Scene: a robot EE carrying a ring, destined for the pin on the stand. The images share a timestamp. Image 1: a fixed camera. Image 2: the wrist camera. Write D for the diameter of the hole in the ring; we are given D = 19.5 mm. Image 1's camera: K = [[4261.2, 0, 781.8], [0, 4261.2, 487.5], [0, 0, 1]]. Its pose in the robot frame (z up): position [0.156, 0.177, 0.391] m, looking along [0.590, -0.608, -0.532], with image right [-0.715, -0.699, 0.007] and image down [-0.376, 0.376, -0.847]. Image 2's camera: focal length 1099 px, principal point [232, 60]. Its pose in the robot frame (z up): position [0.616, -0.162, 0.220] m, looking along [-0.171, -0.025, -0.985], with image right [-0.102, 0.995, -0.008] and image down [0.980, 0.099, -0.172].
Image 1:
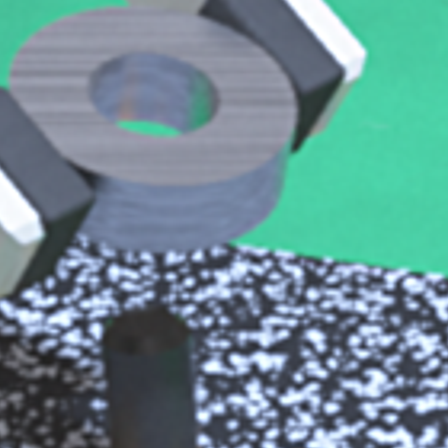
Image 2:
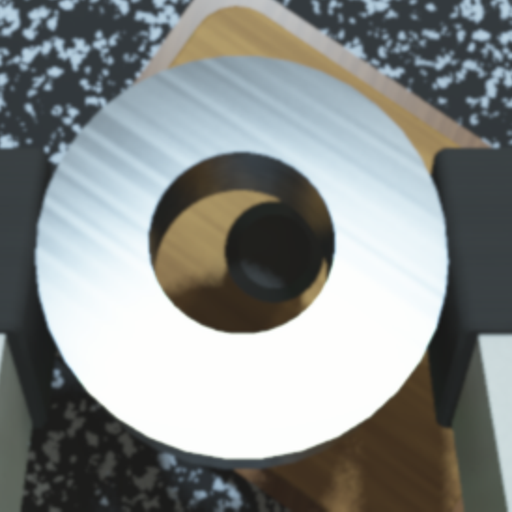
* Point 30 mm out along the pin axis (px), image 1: [130, 144]
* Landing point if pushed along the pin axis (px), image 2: [240, 269]
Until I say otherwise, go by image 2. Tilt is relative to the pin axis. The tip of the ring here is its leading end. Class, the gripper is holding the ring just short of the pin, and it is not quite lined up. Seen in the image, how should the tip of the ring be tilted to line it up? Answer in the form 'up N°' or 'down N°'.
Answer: up 15°
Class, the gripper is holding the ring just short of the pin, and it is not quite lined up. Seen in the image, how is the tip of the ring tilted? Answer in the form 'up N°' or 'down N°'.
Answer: down 15°
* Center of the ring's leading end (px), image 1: [144, 162]
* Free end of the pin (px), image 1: [144, 320]
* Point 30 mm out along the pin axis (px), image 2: [283, 250]
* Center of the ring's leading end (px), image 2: [240, 272]
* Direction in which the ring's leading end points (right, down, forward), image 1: [-0.21, 0.72, 0.66]
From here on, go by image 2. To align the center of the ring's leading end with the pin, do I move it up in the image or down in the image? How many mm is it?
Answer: 2.4 mm up
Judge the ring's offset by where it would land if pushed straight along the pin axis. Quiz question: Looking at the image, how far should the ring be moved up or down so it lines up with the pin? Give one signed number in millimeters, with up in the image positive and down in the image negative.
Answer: +2.4 mm
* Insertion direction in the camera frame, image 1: [-0.01, 0.85, 0.53]
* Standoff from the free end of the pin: 24.3 mm
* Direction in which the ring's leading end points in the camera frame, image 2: [0.00, 0.43, 0.90]
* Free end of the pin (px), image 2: [274, 251]
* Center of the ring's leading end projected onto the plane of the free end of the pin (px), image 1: [155, 304]
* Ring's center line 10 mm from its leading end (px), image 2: [241, 248]
